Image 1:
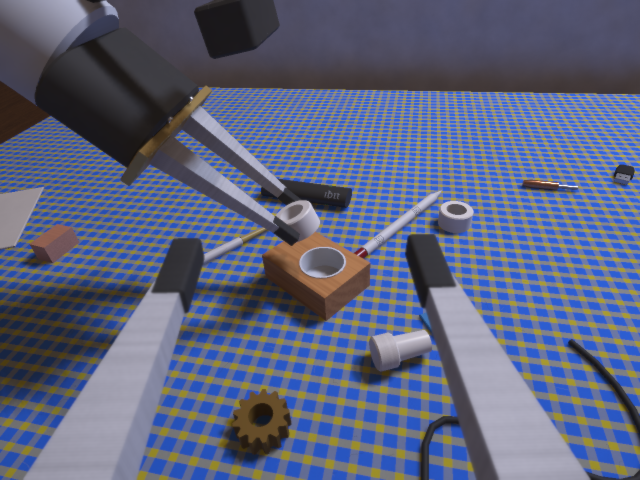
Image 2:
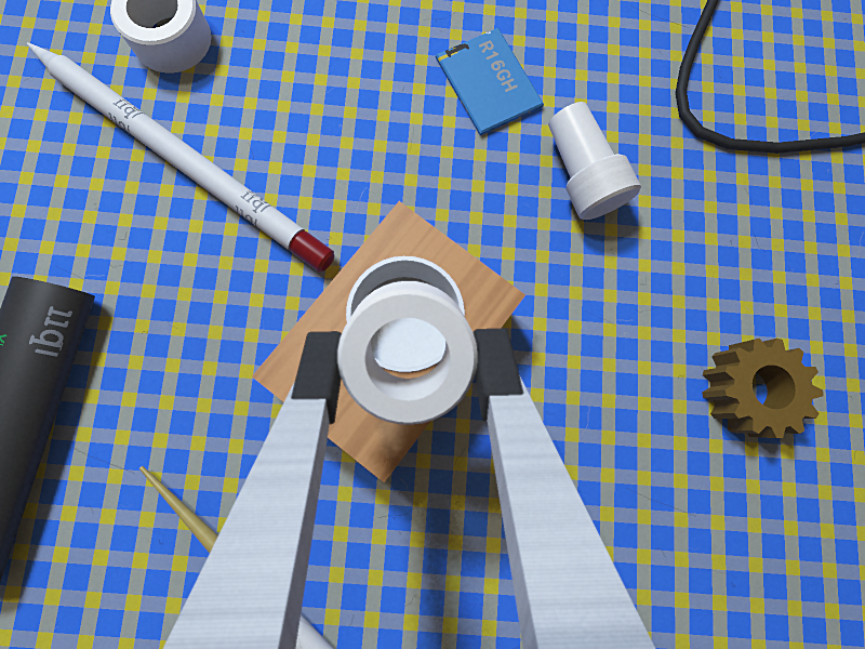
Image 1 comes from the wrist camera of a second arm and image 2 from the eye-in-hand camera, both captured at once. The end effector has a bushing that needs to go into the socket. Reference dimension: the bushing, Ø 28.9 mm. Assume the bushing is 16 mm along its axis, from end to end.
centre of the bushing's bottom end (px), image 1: (301, 229)
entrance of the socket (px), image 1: (322, 261)
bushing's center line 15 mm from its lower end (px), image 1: (291, 212)
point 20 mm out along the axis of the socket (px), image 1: (321, 240)
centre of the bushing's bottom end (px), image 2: (408, 342)
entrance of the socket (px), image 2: (405, 312)
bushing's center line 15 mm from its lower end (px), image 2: (407, 359)
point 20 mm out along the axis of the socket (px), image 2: (405, 296)
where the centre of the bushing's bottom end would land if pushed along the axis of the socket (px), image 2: (407, 358)
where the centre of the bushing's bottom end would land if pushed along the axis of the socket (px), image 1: (304, 261)
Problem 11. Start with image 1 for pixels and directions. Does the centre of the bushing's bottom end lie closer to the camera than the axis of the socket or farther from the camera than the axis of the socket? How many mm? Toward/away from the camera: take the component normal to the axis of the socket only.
farther, 2.0 mm
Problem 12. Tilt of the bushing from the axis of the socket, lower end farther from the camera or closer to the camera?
closer
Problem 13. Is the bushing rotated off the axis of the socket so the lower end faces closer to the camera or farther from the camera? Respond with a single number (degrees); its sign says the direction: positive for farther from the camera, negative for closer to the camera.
-5
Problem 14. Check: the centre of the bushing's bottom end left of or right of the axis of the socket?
left
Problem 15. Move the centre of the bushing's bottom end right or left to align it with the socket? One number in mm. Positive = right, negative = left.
13.4
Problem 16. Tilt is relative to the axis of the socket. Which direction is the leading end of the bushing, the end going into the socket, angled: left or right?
right
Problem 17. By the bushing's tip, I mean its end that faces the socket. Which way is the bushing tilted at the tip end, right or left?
Right
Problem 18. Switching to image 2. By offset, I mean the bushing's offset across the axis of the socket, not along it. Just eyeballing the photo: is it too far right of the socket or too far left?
It's too far right.
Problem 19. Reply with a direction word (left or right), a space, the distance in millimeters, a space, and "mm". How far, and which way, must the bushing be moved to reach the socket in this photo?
left 0.7 mm
